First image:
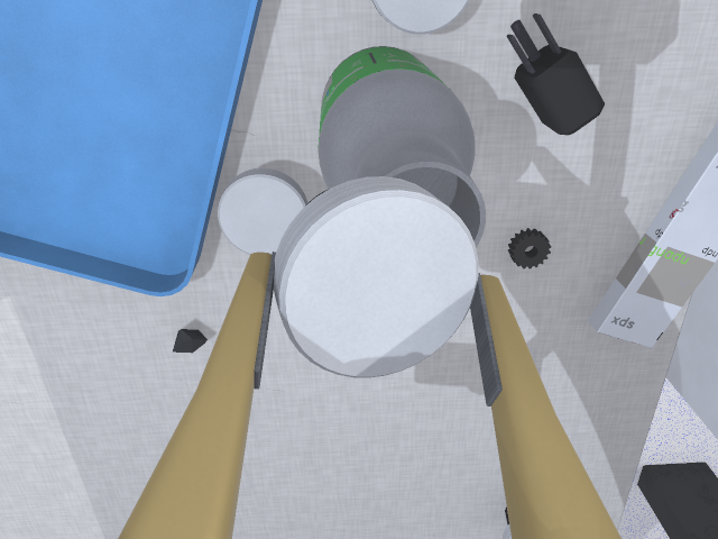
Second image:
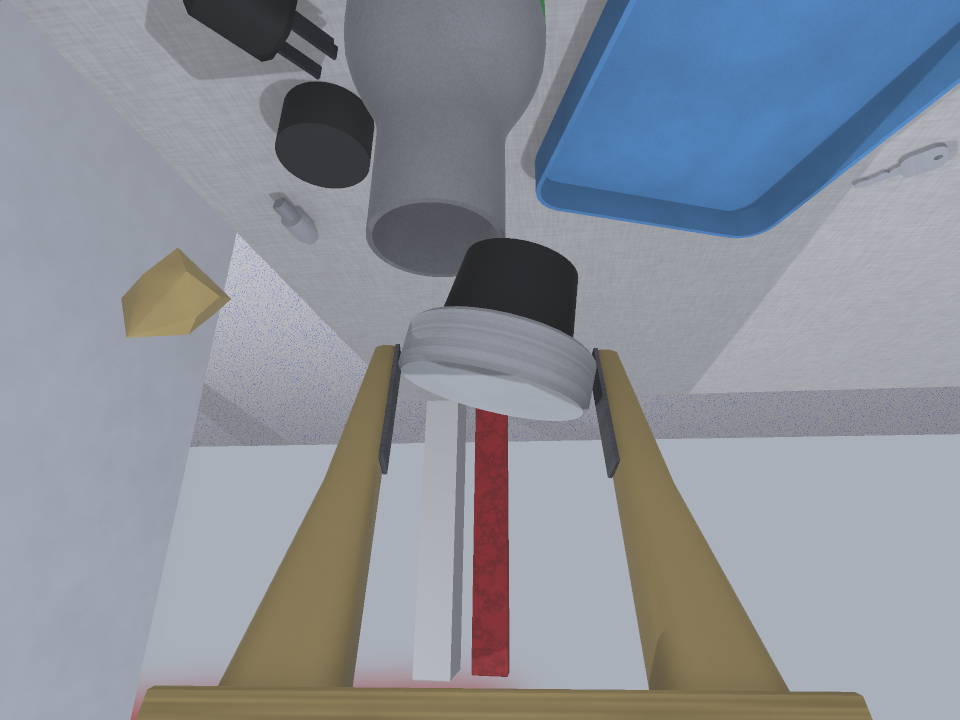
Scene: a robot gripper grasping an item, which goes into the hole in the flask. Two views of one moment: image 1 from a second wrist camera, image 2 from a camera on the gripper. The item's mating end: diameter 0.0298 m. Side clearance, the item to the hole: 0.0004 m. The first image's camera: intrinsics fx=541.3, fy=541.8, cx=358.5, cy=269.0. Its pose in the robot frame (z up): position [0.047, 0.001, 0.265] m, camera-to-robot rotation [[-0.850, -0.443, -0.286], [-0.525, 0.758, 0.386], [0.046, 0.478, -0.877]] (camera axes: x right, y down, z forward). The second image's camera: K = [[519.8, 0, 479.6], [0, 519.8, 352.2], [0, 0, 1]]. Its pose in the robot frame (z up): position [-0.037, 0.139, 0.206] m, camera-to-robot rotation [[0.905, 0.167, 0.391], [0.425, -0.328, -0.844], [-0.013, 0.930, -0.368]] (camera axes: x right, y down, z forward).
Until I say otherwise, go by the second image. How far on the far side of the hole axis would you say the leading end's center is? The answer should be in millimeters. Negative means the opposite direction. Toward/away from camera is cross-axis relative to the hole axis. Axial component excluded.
-2
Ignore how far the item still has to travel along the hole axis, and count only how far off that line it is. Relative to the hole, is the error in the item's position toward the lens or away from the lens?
Toward the lens
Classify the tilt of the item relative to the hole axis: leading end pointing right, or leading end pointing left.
Right
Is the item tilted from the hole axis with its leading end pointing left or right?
Right
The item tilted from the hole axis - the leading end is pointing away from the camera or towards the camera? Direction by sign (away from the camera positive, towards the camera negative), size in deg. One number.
-5
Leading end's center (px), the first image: (345, 237)
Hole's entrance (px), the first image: (422, 223)
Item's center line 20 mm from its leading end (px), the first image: (369, 271)
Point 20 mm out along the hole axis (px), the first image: (435, 258)
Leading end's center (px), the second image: (521, 269)
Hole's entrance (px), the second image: (436, 242)
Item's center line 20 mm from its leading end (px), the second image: (501, 348)
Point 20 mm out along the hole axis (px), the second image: (432, 317)
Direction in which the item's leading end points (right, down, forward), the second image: [0.24, -0.93, 0.29]
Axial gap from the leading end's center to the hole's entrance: 8 mm
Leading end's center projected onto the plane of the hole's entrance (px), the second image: (520, 238)
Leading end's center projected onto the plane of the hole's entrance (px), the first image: (345, 223)
